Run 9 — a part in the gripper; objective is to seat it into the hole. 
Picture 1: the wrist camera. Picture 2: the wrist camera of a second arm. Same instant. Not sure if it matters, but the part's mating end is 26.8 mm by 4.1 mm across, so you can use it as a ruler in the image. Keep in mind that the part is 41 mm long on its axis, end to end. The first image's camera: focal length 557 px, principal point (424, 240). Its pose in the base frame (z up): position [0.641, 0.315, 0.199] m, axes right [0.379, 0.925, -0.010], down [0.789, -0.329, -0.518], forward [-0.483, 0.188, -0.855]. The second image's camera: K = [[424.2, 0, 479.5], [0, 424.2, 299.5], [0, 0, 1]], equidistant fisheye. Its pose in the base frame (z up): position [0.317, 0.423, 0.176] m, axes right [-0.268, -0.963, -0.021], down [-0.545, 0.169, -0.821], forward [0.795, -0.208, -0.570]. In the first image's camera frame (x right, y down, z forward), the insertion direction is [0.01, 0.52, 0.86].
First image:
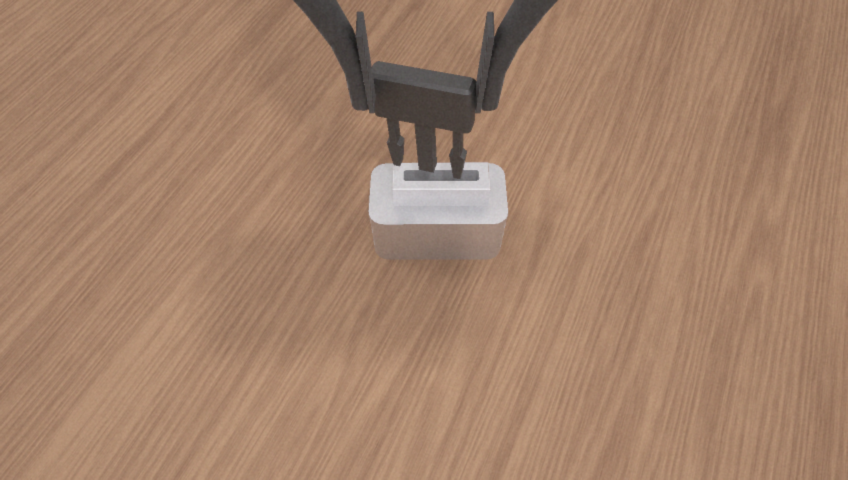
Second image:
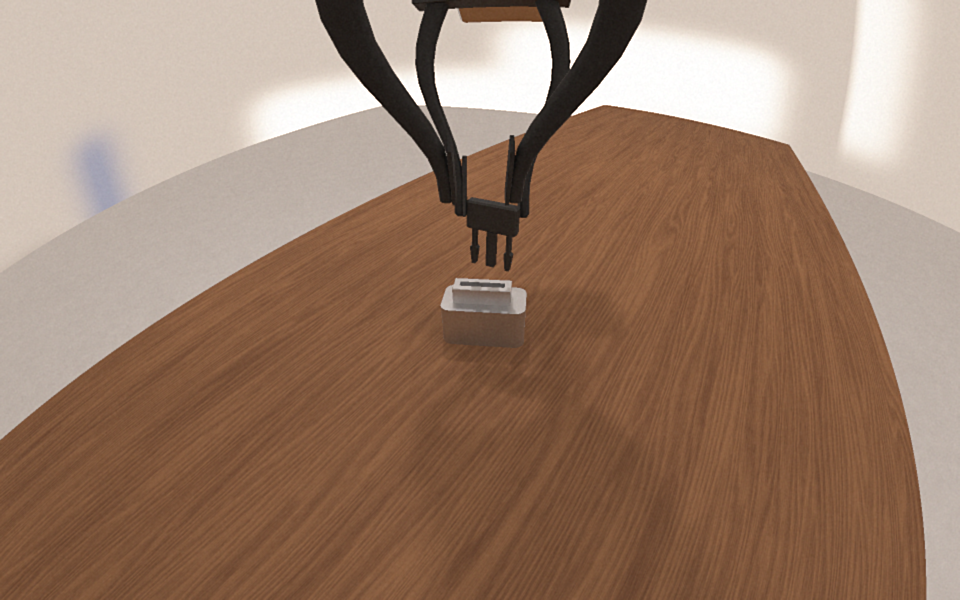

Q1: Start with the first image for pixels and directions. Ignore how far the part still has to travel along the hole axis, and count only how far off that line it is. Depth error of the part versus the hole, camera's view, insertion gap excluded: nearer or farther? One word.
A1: nearer
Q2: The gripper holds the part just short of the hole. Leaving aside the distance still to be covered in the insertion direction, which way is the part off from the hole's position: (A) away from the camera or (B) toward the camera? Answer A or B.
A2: B
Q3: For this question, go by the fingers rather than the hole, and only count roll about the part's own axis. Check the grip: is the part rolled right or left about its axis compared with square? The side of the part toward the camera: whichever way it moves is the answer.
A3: left
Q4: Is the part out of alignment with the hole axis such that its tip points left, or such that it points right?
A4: right
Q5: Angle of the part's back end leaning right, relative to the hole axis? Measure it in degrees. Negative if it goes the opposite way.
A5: -2
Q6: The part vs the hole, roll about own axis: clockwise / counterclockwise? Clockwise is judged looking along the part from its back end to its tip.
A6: clockwise
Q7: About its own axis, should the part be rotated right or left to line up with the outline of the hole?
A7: right
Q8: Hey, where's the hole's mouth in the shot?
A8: (441, 175)
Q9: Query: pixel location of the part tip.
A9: (427, 167)
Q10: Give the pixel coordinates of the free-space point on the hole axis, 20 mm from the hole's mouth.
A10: (442, 138)
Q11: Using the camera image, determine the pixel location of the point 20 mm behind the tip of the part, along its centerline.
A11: (425, 126)
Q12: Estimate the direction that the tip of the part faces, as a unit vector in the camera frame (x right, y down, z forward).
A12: [0.05, 0.53, 0.85]
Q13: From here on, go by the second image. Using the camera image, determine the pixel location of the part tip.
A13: (490, 265)
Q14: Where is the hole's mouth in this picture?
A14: (482, 284)
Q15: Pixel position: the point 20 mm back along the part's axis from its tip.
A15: (491, 236)
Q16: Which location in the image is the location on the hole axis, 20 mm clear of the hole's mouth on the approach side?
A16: (481, 255)
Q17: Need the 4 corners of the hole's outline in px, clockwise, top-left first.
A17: (460, 281), (505, 283), (504, 287), (459, 285)
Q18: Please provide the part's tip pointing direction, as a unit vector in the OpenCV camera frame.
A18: [-0.02, 0.81, 0.58]
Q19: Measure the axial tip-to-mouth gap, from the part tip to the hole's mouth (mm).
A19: 11
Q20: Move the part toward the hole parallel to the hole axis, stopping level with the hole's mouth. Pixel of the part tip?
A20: (490, 280)
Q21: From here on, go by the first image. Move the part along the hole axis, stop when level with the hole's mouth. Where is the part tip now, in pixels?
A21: (428, 186)
